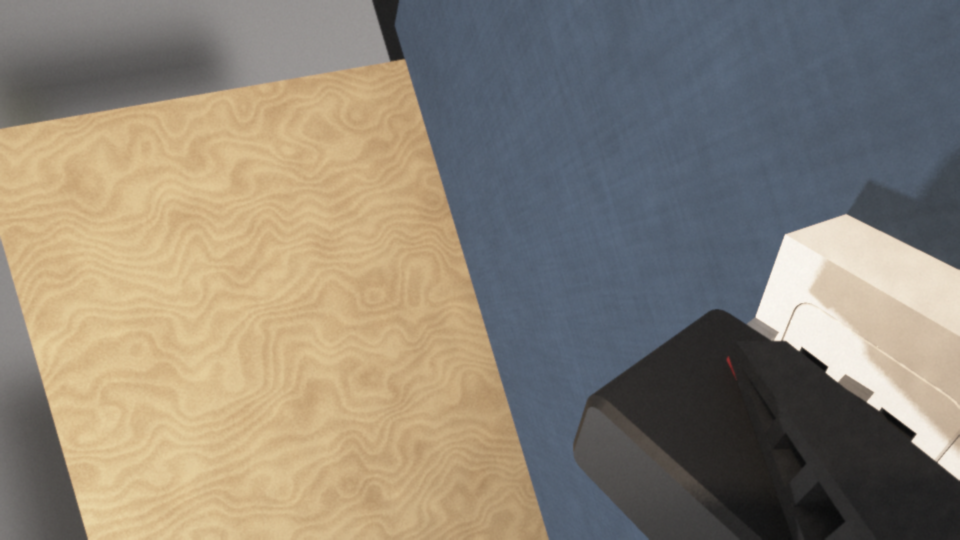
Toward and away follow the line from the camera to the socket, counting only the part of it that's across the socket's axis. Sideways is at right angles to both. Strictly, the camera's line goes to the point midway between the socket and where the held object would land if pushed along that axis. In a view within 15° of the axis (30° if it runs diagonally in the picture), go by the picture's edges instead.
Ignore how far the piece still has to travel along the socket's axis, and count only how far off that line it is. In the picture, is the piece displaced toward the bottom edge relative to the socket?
No
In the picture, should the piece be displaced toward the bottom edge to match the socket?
Yes
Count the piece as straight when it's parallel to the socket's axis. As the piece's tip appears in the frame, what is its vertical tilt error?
Tip tilted up
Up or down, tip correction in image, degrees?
Down 13°
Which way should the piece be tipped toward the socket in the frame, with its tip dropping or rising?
dropping
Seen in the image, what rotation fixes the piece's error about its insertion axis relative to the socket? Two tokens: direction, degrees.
anticlockwise 6
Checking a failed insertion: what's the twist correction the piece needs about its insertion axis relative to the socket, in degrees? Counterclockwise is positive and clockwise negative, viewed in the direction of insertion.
6°
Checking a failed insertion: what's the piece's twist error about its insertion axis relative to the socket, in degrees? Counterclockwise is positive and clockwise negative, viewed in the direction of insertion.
-6°
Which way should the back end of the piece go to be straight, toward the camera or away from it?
Away from the camera, by 10°.
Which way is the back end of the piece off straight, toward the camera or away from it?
Toward the camera, by 10°.
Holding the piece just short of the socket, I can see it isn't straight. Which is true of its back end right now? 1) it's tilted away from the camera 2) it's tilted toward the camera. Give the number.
2
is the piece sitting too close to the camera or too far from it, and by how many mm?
too close to the camera, 7.4 mm
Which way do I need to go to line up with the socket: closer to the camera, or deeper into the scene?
Deeper into the scene.
